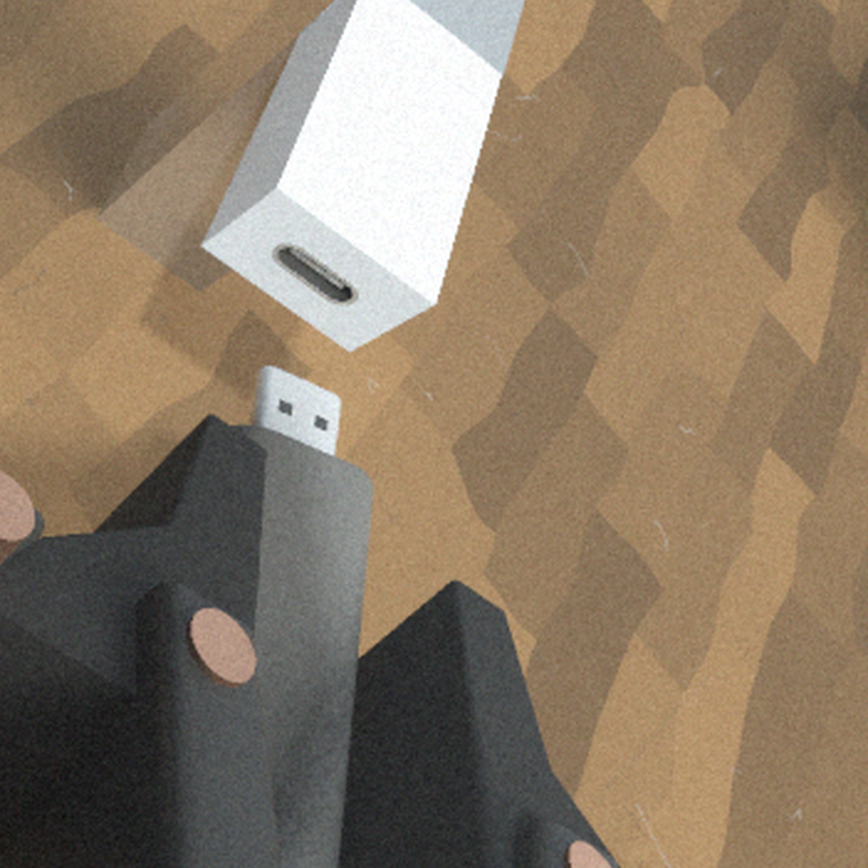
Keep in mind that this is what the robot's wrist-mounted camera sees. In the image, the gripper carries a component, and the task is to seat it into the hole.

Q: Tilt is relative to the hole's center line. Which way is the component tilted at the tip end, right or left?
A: Left

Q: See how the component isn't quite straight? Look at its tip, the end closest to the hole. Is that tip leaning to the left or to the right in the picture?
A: Left

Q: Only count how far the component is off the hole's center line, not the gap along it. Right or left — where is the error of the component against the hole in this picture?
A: Right

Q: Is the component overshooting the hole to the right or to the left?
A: right

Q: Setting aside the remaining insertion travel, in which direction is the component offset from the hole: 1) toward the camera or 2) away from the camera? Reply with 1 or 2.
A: 1

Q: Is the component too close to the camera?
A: Yes.

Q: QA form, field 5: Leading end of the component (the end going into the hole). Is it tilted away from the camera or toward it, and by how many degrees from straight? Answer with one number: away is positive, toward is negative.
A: -4.6°

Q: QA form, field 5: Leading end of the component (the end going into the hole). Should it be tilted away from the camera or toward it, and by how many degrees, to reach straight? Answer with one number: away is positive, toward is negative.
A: 4.6°

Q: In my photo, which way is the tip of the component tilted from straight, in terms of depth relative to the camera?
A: Toward the camera
